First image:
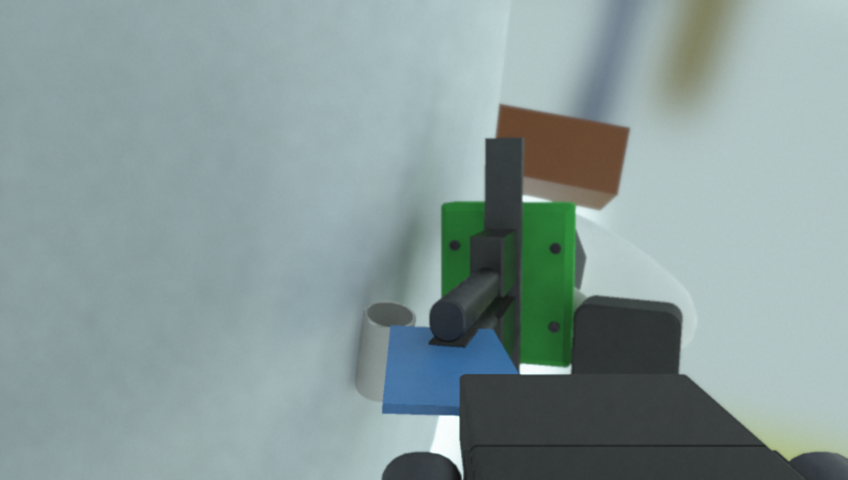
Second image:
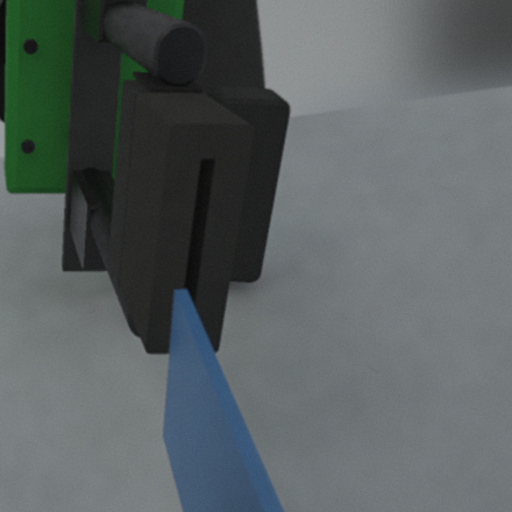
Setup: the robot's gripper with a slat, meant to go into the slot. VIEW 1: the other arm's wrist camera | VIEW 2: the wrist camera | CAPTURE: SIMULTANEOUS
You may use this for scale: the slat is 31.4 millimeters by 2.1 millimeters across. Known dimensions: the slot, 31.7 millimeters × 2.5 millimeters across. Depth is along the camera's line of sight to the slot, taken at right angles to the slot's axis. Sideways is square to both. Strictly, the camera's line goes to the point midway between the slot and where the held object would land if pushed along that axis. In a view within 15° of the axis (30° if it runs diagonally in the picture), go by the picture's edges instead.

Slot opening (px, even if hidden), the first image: (573, 409)
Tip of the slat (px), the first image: (460, 411)
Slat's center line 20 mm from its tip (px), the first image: (453, 378)
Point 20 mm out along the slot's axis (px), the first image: (551, 370)
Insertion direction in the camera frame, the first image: [0.00, 0.16, -0.99]
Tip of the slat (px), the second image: (173, 365)
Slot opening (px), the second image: (196, 247)
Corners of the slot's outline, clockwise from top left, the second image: (200, 158), (215, 158), (191, 326), (178, 326)
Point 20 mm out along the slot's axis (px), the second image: (233, 299)
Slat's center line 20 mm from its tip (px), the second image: (198, 439)
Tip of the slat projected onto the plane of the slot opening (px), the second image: (166, 351)
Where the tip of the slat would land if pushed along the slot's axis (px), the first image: (462, 423)
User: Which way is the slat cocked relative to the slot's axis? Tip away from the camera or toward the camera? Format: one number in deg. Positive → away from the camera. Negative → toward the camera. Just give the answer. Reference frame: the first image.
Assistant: -3
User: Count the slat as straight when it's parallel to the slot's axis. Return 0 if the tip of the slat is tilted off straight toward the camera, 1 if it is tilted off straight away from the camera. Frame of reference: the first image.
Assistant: 0
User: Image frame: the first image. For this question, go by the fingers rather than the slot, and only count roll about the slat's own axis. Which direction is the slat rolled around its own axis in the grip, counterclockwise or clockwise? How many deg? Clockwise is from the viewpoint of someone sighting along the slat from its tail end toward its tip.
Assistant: 3° counterclockwise
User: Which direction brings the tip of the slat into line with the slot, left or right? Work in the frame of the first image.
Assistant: Right
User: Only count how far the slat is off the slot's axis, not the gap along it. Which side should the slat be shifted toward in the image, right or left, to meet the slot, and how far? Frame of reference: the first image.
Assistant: Right, 20.8 mm
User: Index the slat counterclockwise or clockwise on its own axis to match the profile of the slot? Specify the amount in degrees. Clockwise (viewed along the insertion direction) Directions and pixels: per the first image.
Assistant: 3° clockwise
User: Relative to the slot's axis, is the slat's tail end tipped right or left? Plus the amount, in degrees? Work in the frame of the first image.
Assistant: 3° left
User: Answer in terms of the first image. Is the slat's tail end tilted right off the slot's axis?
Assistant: No
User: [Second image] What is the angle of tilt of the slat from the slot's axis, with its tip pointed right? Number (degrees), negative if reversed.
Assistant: 4
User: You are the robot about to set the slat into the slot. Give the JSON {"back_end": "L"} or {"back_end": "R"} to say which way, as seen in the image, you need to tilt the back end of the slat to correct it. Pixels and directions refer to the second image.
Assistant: {"back_end": "R"}
